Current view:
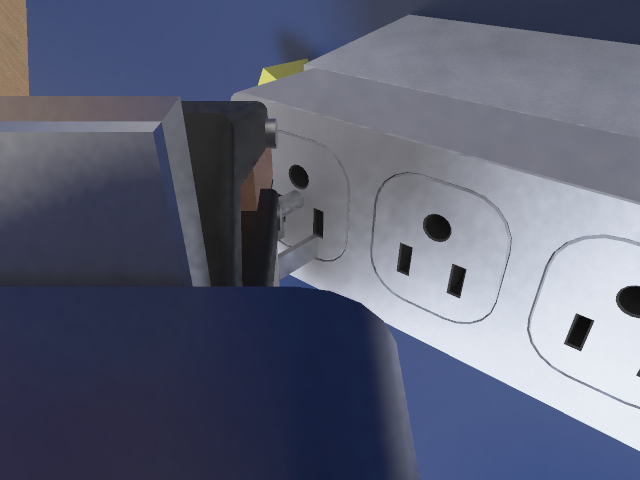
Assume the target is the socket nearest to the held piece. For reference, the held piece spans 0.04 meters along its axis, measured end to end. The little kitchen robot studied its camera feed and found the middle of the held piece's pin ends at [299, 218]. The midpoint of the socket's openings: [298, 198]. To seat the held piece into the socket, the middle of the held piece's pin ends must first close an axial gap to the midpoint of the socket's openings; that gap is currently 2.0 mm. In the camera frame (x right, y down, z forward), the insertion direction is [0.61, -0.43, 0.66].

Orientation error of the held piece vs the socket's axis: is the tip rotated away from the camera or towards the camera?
Towards
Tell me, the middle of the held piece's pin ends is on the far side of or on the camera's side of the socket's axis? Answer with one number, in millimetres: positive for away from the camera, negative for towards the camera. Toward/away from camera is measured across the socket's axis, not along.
1.7
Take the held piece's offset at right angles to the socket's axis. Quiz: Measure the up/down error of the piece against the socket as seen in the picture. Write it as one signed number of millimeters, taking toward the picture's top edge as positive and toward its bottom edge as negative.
-4.5 mm
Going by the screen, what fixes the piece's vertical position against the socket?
Bring it higher
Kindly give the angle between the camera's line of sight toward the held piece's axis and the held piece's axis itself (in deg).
55°
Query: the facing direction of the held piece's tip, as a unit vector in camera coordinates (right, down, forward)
[0.70, -0.41, 0.59]
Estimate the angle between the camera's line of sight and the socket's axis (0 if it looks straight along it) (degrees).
48°
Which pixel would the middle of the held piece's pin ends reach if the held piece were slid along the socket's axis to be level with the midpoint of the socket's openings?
[304, 215]
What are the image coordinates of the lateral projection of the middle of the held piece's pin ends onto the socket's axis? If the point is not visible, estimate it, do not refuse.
[293, 200]
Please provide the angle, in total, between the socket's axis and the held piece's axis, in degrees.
7°
